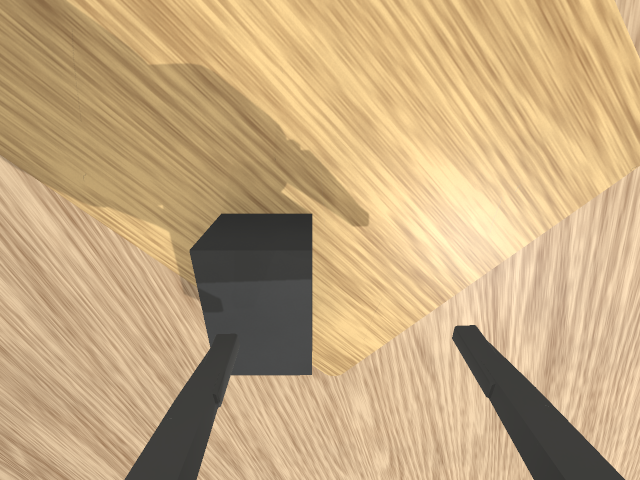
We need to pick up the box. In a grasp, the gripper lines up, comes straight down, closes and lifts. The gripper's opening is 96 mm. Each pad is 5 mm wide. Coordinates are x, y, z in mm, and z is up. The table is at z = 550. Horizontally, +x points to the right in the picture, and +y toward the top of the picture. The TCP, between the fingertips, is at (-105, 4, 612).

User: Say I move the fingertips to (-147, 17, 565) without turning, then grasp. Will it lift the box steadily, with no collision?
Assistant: Yes
